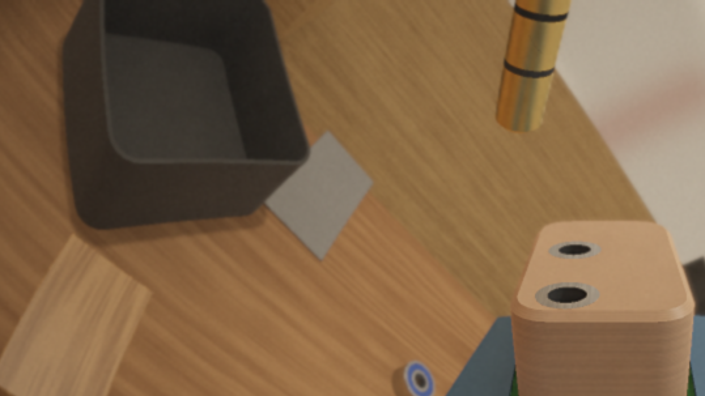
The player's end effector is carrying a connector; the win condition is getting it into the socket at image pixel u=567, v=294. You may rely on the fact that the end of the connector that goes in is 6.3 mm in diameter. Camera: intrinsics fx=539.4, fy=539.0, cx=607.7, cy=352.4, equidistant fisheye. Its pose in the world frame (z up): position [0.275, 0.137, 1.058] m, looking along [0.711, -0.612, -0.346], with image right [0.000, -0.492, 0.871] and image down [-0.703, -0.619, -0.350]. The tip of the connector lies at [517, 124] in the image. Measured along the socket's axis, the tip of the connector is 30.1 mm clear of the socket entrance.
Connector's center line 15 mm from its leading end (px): [538, 23]
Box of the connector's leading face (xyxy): [500, 115, 533, 133]
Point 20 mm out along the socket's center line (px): [563, 179]
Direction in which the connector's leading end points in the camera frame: [-0.26, 0.54, 0.80]
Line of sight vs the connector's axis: 57°
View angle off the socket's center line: 66°
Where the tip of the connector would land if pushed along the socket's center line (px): [529, 325]
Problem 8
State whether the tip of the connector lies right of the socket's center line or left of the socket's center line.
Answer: Left
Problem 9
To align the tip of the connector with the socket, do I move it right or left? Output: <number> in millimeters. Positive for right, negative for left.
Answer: 6.3
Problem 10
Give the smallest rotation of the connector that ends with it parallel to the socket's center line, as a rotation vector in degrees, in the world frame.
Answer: [-15, 16, -20]
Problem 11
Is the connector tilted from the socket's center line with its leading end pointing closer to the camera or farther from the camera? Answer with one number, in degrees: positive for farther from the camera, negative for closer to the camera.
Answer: 27
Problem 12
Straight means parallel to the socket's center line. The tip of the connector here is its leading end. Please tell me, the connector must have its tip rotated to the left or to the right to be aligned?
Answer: To the right.
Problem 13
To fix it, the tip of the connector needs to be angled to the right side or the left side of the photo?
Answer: It needs to be angled to the right side.
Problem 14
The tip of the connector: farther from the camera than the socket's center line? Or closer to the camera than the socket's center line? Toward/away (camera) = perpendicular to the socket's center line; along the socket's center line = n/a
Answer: Closer
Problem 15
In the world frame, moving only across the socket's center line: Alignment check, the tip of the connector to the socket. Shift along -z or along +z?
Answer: +z
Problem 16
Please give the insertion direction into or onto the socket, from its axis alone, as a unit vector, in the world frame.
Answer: [-0.25, -0.84, -0.48]
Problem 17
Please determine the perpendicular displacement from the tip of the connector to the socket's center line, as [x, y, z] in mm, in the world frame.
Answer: [10.8, -4.9, 3.0]
